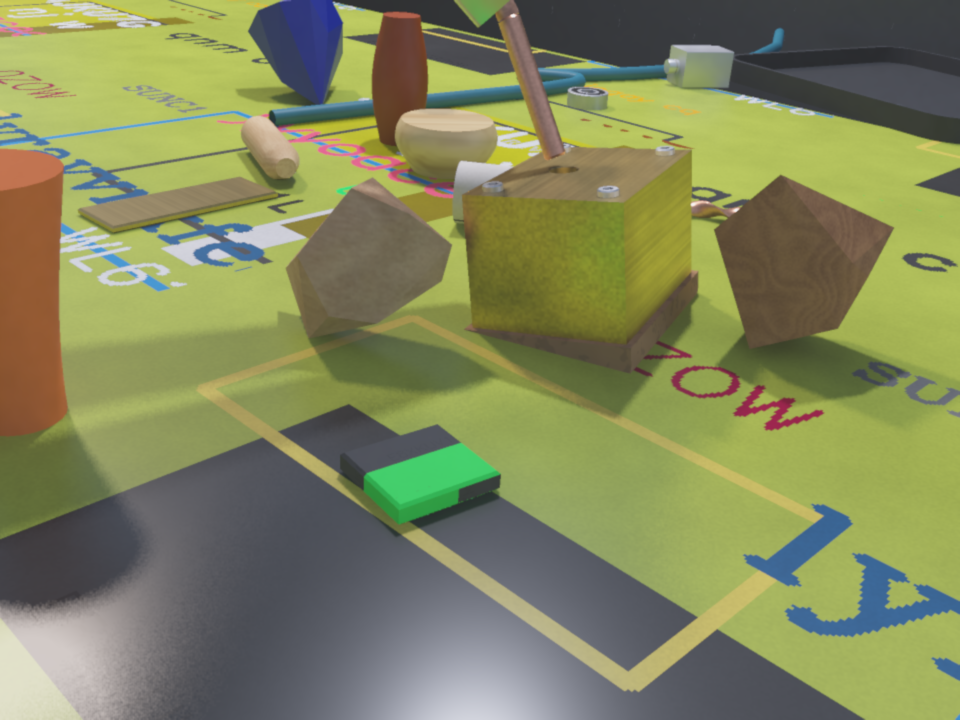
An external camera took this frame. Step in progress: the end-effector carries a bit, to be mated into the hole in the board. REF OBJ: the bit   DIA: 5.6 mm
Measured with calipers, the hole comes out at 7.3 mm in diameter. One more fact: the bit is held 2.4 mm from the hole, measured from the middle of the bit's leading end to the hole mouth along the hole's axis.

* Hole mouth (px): [563, 169]
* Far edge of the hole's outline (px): [563, 166]
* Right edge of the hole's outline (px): [578, 169]
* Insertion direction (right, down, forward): [0.07, 0.92, 0.38]
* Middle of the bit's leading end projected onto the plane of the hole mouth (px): [556, 166]
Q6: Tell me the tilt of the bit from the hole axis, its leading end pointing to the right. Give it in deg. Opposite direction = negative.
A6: 16
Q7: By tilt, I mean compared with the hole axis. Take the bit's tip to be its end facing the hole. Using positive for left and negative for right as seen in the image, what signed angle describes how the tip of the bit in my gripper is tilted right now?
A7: -16°
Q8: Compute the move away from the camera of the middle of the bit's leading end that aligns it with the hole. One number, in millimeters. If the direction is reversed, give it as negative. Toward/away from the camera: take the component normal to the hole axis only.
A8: -4
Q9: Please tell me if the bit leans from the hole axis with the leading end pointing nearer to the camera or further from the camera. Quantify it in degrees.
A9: 12 degrees nearer
